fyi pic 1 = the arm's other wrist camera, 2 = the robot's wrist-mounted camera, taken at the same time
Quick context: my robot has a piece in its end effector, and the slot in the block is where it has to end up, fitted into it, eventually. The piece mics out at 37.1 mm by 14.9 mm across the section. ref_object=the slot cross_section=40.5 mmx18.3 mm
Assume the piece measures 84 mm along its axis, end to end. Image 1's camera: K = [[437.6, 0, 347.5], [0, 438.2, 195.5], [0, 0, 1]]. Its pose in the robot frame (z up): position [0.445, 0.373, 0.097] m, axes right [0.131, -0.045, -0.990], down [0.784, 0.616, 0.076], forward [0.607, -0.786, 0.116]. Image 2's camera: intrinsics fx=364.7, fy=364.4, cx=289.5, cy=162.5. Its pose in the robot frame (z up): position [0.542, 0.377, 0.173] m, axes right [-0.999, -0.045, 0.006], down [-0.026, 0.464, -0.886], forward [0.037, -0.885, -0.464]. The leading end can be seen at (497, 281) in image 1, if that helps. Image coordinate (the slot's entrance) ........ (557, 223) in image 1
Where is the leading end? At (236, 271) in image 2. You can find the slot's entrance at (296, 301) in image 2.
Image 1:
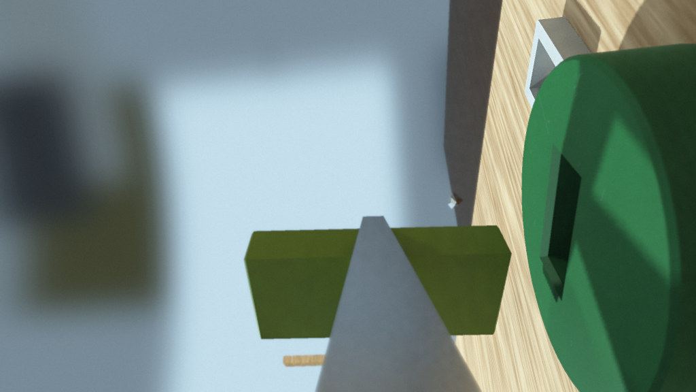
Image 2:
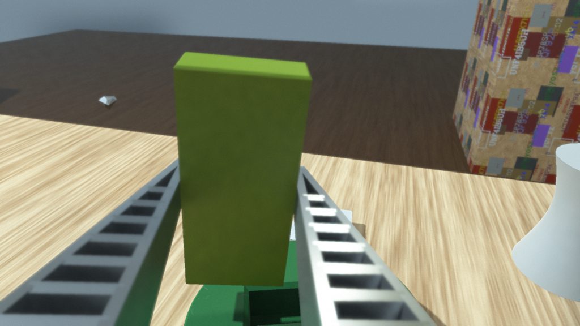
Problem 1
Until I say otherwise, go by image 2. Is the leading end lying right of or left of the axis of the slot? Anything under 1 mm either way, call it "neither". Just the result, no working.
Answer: Left

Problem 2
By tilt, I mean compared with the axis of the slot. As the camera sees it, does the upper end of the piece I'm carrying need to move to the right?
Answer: No

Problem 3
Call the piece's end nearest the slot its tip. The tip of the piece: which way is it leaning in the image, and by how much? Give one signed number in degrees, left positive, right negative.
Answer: 5.5°

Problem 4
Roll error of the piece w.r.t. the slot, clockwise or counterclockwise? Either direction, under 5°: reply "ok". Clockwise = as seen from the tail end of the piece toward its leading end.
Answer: ok

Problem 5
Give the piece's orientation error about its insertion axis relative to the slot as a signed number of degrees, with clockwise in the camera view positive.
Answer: 1.5°

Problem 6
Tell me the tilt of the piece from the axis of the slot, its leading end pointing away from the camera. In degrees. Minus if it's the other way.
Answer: 3.5

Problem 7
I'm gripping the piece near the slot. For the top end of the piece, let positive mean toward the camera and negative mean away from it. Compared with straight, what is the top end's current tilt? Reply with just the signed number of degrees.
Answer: 3.5

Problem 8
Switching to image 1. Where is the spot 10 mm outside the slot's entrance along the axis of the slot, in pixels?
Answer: (524, 225)

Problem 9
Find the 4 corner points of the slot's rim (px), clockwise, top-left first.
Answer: (554, 152), (577, 180), (560, 292), (541, 256)

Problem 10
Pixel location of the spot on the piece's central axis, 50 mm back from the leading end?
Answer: (353, 284)

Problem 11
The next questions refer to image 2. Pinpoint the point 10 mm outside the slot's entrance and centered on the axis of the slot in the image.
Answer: (296, 284)

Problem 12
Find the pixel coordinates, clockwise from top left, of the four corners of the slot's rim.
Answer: (248, 287), (338, 282), (347, 316), (247, 323)

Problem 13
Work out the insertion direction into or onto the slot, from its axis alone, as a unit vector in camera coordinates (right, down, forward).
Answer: [-0.01, 0.89, 0.46]

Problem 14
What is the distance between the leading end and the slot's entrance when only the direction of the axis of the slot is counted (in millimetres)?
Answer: 17 mm

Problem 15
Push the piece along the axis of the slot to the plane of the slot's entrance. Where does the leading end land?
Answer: (238, 301)

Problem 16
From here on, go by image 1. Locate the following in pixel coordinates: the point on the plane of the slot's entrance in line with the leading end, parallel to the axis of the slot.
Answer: (547, 278)

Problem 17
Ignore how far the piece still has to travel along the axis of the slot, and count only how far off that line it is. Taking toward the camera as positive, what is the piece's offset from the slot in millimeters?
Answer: -17 mm

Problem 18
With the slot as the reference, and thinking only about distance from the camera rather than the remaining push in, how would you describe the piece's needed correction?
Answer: Closer to the camera
